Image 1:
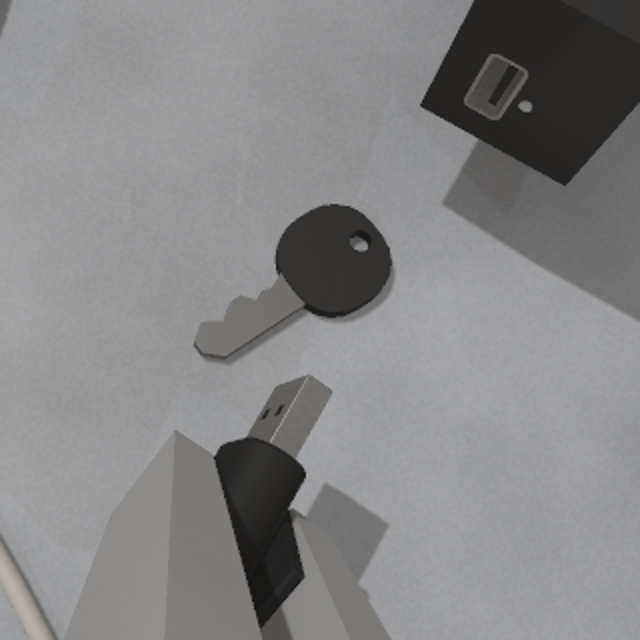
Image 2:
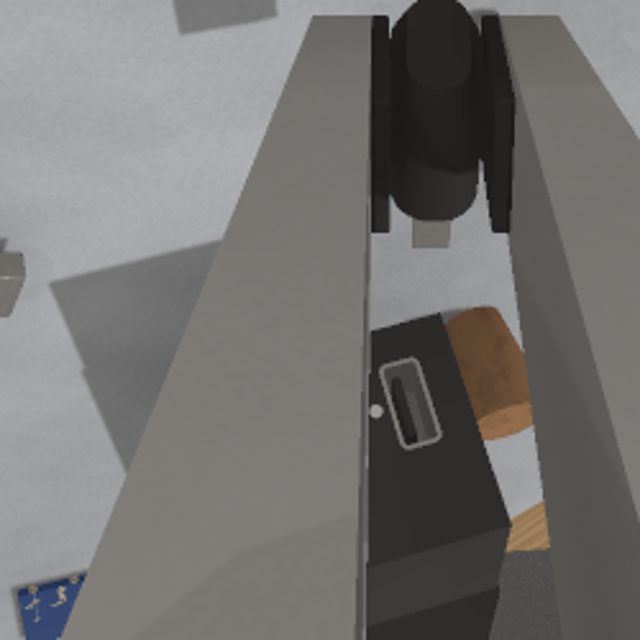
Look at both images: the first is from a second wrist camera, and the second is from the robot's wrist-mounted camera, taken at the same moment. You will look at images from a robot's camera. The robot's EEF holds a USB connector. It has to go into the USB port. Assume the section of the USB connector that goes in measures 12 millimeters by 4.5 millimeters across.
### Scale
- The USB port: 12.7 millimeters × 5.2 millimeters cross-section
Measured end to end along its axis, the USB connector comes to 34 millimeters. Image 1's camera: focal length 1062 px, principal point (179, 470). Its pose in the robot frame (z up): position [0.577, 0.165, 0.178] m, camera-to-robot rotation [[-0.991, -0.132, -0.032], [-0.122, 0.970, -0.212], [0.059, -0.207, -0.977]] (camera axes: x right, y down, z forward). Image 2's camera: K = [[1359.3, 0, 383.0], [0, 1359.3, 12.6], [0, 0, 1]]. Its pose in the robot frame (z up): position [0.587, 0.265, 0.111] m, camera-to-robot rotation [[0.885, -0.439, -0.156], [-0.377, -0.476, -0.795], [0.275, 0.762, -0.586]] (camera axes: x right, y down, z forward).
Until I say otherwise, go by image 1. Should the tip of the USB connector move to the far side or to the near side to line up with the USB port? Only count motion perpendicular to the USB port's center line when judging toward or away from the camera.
near side

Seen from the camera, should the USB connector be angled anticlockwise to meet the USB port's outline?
Yes

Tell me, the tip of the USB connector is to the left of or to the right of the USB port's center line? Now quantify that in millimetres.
left, 2.3 mm

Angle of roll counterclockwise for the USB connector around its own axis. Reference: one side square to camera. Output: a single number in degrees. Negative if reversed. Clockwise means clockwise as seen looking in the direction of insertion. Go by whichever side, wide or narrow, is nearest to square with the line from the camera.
-16
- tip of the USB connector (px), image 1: (304, 388)
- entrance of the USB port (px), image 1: (494, 88)
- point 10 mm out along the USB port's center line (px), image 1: (465, 139)
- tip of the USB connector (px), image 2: (429, 205)
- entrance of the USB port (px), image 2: (409, 402)
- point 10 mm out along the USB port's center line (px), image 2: (411, 376)
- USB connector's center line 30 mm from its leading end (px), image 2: (437, 63)
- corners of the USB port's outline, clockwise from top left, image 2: (382, 369), (414, 360), (438, 437), (405, 446)
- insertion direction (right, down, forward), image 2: [0.00, 0.61, 0.79]
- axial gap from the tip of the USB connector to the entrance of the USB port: 56.1 mm
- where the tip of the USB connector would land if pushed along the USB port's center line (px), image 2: (419, 385)
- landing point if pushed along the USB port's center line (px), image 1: (476, 89)

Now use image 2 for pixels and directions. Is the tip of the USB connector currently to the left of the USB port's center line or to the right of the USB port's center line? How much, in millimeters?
right, 1.4 mm

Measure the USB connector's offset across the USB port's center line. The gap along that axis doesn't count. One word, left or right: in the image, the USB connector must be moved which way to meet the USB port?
left

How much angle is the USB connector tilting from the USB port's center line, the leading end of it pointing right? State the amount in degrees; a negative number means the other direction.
0
